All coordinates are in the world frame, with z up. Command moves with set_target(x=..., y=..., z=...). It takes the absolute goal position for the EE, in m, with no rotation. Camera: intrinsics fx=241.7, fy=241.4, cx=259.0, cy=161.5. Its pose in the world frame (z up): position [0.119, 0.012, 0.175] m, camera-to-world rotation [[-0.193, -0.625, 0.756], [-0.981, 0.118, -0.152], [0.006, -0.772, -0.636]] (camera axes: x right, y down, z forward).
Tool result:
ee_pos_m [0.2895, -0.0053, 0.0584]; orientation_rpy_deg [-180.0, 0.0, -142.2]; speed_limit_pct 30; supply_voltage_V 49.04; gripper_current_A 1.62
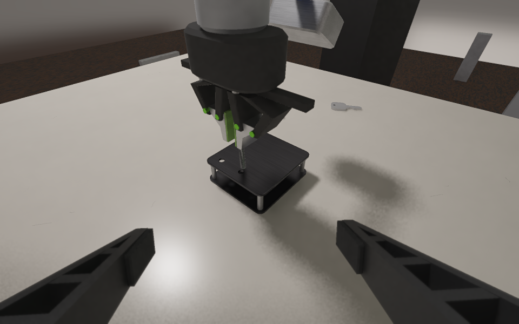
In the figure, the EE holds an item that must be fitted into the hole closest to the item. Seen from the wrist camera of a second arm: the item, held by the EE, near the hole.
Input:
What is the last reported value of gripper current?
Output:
1.62 A
